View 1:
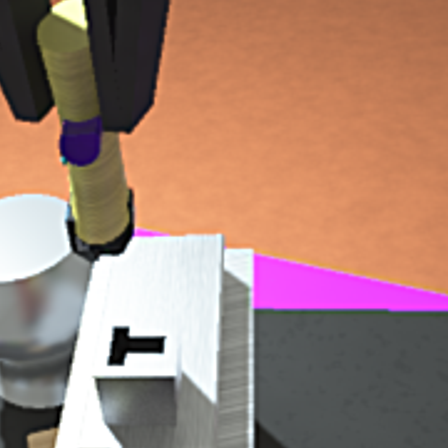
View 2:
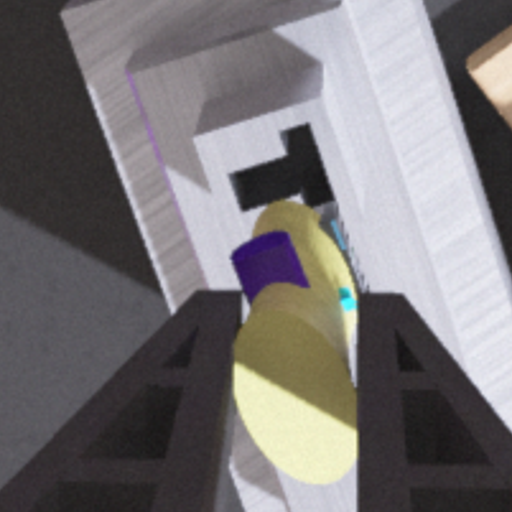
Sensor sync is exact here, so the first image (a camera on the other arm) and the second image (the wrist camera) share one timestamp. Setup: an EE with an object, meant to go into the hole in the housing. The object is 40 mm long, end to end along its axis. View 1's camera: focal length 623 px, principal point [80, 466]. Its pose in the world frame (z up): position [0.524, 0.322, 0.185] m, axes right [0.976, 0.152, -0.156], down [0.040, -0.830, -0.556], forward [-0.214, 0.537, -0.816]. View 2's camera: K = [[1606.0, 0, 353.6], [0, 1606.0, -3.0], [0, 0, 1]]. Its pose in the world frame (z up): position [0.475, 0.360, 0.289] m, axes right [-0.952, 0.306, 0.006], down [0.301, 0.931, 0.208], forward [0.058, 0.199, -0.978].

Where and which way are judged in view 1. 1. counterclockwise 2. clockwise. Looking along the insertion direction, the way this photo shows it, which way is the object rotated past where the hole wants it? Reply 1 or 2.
1
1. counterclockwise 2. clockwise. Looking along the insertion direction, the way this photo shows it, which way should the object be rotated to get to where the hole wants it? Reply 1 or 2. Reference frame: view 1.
2
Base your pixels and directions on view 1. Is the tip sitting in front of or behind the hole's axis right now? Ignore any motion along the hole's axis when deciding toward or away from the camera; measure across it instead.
Behind
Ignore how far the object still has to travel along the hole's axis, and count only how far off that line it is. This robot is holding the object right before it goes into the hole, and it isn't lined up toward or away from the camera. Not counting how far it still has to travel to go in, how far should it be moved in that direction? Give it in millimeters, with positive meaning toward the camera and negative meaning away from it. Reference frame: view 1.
+2.4 mm
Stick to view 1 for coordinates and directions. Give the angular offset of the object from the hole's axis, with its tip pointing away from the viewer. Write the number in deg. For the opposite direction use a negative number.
0.0
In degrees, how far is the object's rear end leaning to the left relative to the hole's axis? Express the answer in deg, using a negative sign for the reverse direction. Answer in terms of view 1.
0.0
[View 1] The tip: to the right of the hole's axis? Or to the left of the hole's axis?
Left
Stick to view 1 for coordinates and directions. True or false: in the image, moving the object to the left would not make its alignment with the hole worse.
False
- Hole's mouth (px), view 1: [137, 345]
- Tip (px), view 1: [108, 252]
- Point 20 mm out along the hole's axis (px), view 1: [128, 275]
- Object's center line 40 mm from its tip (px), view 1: [75, 24]
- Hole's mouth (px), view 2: [279, 179]
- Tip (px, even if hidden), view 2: [306, 246]
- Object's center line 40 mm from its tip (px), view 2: [296, 396]
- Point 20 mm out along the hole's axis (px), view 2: [272, 231]
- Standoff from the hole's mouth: 24.4 mm
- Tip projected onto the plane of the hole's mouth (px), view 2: [310, 181]
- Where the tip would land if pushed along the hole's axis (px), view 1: [120, 340]
